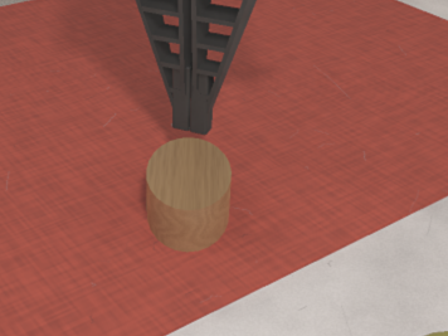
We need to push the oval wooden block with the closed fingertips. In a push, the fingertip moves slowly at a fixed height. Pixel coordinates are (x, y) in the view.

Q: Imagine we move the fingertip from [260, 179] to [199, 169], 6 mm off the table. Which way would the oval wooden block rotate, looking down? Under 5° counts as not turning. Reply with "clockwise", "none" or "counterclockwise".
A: counterclockwise
